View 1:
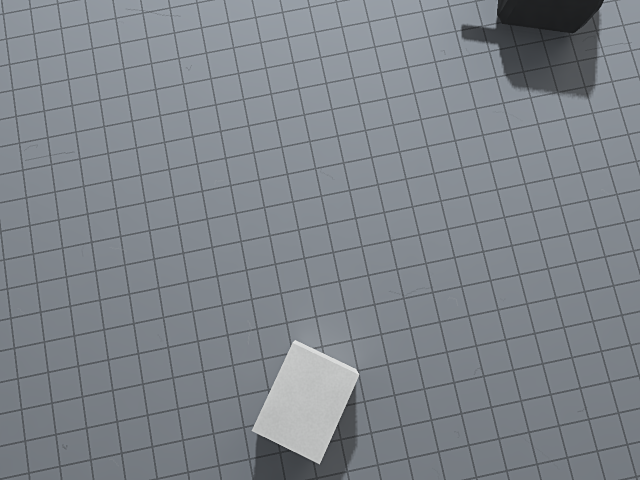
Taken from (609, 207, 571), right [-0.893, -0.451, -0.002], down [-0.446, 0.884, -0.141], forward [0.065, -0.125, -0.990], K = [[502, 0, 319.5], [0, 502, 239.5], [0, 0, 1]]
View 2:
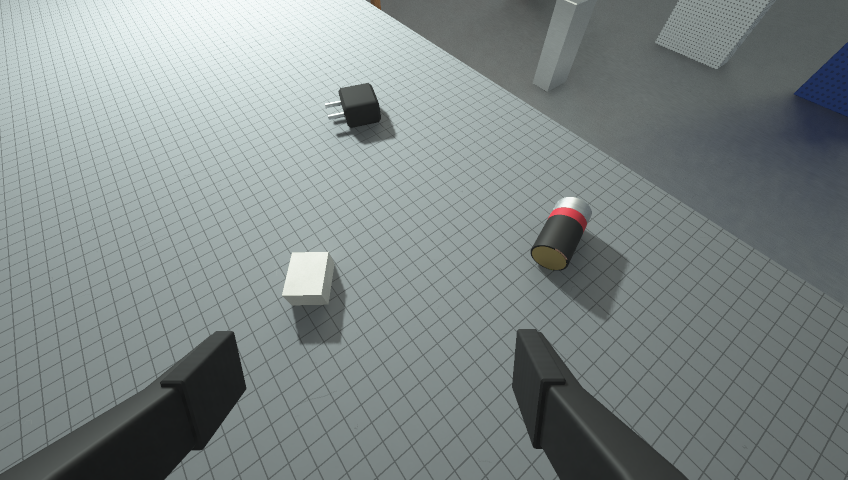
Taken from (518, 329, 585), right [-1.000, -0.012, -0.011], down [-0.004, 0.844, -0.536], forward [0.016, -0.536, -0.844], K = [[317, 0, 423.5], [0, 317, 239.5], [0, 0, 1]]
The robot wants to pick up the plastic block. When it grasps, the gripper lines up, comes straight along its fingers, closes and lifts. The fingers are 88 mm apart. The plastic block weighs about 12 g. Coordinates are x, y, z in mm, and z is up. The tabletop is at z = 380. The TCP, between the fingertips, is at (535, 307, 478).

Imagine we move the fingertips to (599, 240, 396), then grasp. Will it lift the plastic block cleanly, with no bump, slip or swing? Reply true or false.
true

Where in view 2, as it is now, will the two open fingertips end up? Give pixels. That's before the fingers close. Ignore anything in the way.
(239, 279) and (373, 278)

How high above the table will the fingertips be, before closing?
16 mm
